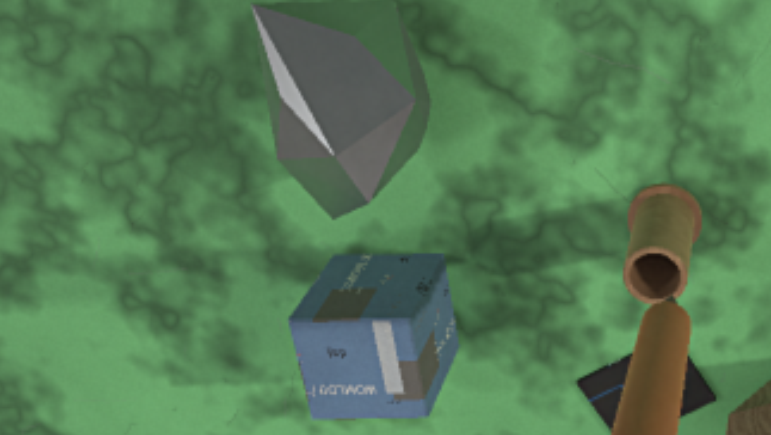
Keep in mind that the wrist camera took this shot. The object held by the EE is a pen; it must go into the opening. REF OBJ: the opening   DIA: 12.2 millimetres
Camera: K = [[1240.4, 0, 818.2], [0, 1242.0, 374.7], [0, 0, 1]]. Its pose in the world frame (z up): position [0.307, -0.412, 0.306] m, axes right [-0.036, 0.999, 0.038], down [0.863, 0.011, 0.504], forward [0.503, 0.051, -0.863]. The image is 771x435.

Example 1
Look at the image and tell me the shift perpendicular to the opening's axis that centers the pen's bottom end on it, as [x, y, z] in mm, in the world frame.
[-0.2, -4.6, 0.0]
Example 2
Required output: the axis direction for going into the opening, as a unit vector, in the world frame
[0.00, 0.00, -1.00]
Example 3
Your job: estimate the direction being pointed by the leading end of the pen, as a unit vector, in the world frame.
[0.19, -0.01, -0.98]
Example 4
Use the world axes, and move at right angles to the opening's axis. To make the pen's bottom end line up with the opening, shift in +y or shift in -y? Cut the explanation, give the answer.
-y
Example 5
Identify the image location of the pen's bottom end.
[671, 297]
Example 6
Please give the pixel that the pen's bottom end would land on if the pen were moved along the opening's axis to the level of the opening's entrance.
[674, 278]
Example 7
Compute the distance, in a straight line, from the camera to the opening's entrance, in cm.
30.2 cm
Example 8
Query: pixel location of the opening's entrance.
[655, 276]
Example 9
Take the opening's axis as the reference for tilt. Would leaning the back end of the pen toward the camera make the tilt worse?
Yes
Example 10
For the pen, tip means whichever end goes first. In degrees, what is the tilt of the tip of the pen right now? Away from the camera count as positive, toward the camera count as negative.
+11°
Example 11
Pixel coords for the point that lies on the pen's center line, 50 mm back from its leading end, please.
[657, 368]
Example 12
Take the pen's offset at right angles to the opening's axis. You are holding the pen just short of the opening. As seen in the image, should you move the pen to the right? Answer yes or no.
No
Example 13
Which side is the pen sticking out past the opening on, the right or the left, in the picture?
right
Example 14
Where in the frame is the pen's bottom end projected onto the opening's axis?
[651, 296]
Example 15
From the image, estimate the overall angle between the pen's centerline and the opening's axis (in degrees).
11°
